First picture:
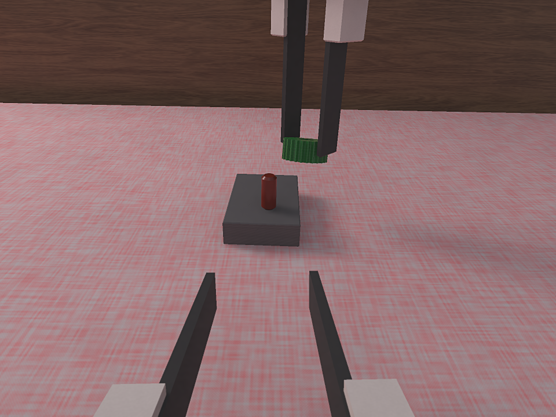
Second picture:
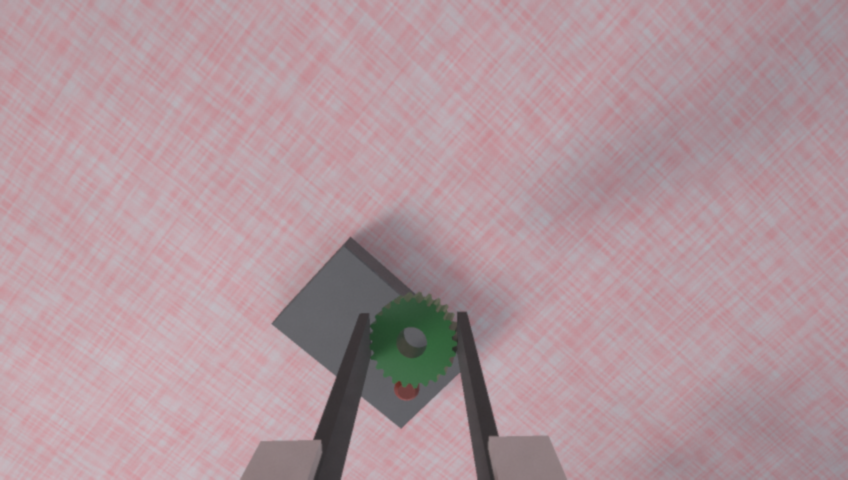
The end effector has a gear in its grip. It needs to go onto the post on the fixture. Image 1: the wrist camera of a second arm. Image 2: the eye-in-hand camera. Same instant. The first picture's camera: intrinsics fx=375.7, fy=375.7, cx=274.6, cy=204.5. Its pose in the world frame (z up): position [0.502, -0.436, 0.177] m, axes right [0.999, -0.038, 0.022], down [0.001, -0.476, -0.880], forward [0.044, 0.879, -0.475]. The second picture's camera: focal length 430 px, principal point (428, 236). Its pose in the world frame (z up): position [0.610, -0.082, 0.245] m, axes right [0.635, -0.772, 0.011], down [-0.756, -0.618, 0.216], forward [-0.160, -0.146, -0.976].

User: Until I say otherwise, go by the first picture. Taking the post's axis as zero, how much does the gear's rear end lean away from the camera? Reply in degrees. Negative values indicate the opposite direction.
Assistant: 14.3
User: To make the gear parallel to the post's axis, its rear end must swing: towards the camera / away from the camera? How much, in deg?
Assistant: Towards, 14.3°
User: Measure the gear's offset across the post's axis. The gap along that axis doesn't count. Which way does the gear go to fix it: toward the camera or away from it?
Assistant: Toward the camera, 19.7 mm.
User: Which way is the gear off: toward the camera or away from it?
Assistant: Away from the camera, 19.7 mm.
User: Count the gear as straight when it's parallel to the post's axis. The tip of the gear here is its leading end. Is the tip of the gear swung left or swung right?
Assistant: It's swung left.
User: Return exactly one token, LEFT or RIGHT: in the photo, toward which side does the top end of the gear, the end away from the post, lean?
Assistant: RIGHT
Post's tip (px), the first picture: (269, 175)
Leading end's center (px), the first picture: (304, 160)
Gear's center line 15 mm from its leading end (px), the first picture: (305, 142)
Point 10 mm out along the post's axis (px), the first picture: (269, 163)
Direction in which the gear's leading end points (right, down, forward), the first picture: [-0.07, 0.97, 0.24]
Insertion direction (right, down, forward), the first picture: [-0.02, 0.88, 0.48]
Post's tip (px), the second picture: (406, 391)
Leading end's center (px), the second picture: (418, 333)
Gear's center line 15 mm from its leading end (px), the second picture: (412, 341)
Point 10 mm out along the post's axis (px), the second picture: (405, 403)
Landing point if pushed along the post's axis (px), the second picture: (418, 327)
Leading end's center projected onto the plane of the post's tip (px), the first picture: (303, 167)
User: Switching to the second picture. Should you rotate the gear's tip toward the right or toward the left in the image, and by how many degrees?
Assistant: Toward the left, 9.1°
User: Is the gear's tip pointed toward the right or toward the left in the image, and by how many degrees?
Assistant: Toward the right, 9.1°
